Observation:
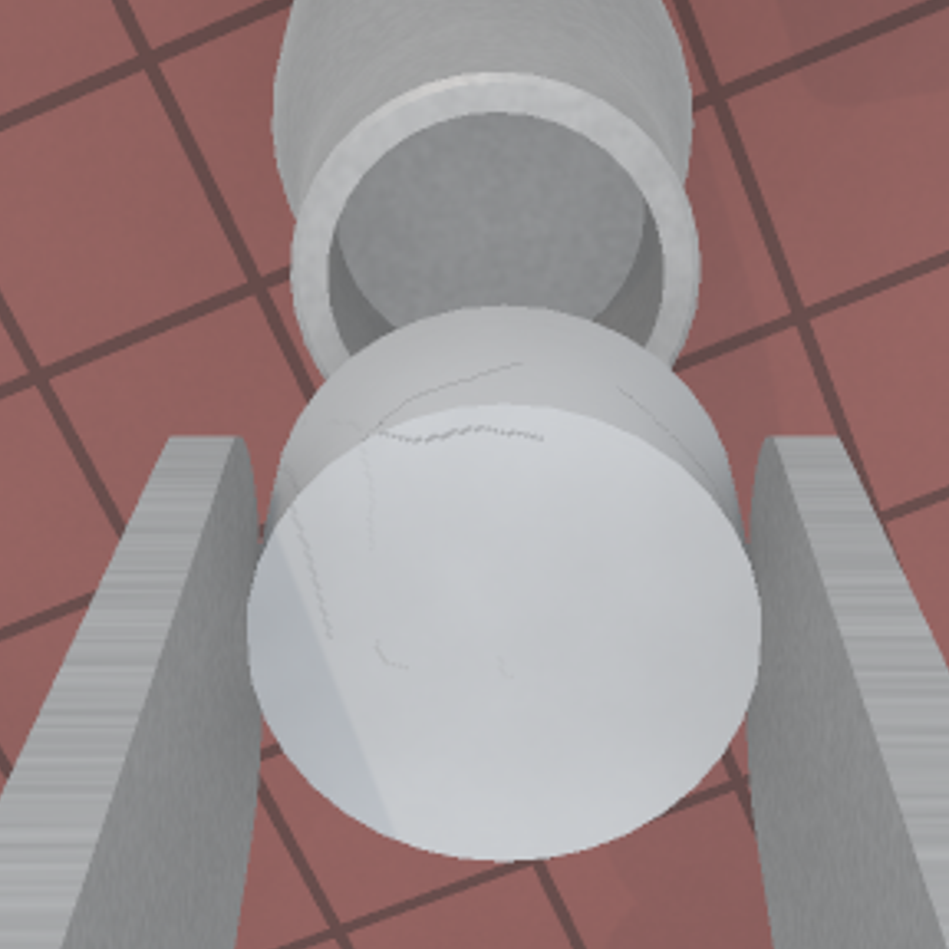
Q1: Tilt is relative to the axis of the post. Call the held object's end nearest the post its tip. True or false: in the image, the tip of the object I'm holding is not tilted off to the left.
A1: True

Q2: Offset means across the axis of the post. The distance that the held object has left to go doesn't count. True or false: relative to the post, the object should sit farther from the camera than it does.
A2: False

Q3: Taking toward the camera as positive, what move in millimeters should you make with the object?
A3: 14.1 mm

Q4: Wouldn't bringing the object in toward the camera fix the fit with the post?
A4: Yes
